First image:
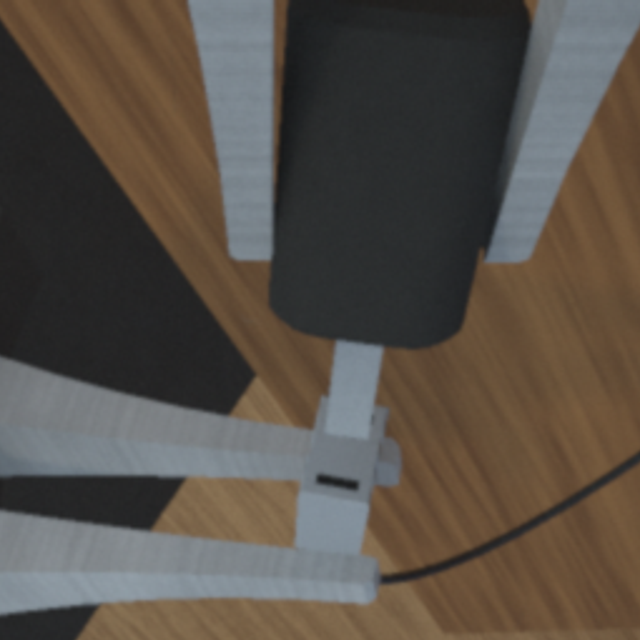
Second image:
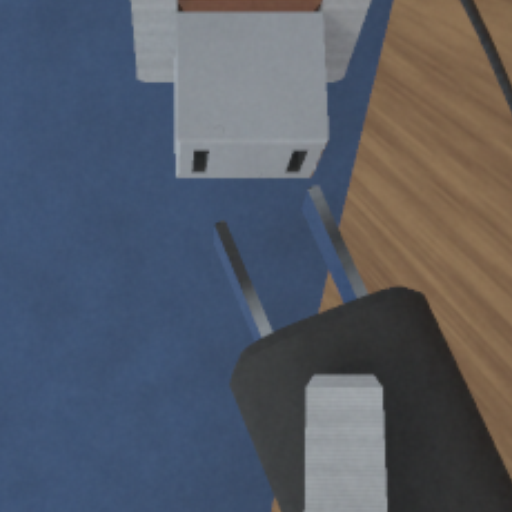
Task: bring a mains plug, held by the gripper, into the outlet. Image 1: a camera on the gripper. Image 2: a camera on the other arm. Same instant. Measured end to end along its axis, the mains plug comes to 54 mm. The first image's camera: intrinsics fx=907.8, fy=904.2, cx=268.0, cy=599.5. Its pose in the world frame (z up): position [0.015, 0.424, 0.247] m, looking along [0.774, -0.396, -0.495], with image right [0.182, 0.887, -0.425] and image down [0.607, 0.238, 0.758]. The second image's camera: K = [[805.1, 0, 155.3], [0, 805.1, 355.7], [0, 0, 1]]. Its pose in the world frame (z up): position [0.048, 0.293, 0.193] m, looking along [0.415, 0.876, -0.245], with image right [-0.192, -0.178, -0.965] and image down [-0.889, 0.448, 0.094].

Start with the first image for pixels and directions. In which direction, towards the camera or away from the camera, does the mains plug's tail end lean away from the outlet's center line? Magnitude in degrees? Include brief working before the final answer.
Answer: If it were straight, the mains plug would be seen about 36° from end-on
It's seen about 57° from end-on
Its tail end leans 57 - 36 = 21° away from the camera, so its leading end points towards the camera
Final answer: away, 21°
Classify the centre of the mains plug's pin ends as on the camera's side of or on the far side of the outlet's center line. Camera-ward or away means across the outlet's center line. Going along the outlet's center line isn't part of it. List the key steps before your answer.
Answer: The first image: leading end at x=350, y=412, outlet at x=345, y=448
The second image: leading end at x=263, y=212, outlet at x=248, y=161
Let g be the gap along the axis, d the offset away from the first image's camera, and s the offset to the right in the first image
s ≈ 0.1 mm
In the first image it looks 5.5 mm out along the axis: 0.56 g + 0.83 d = 5.5
In the second image it looks 6.5 mm out along the axis: 0.91 g + 0.02 d + 0.42 s = 6.5
Solving: g = 7.1 mm, d = 1.9 mm
Final answer: far side
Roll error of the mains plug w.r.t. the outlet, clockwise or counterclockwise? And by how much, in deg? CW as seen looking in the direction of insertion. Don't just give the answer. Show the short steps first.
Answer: Across its leading end, its midline runs from x=330, y=409 to x=371, y=415
Matched to the outlet, that would run from x=330, y=408 to x=371, y=415
So it's rolled about 2° counterclockwise
Final answer: counterclockwise, 2°
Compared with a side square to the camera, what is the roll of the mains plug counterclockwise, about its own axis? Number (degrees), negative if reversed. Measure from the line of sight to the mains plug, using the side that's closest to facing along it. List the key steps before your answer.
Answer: Across its leading end, its midline runs from x=330, y=409 to x=371, y=415
Square to the camera, that would run from x=330, y=409 to x=371, y=414
So it's rolled about 1° clockwise
Final answer: -1
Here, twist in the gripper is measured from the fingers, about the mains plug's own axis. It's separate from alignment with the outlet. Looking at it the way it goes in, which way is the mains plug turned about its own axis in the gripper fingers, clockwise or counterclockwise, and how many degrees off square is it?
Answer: 8° clockwise
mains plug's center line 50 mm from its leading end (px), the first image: x=406, y=32
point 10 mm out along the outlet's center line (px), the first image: x=350, y=410
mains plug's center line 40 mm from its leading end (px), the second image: x=390, y=503
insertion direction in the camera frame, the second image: [0.00, -0.98, 0.20]
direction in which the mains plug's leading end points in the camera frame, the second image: [-0.36, -0.91, 0.20]
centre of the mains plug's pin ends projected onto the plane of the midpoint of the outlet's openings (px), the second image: x=262, y=161
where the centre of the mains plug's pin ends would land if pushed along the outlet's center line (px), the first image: x=346, y=438
